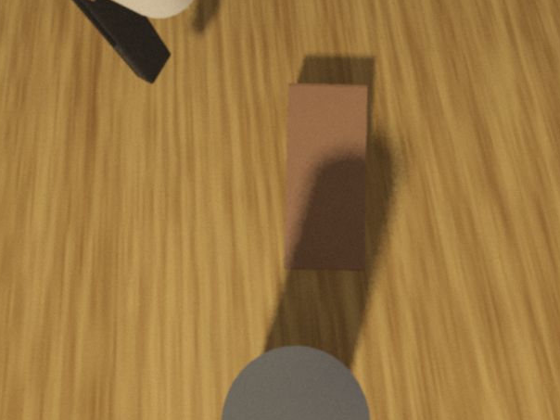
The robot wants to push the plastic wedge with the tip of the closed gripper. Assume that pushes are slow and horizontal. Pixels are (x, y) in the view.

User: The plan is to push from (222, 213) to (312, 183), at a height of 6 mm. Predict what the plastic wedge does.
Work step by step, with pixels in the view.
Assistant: In the view, it goes mostly right.
The center of mass is at (324, 158). Projected to the push's height, it's at (324, 163).
The push's line passes below the center of mass.
Pushing right, below the center of mass, turns it counterclockwise.
Answer: It slides, and turns counterclockwise by about 15° (seen from above).
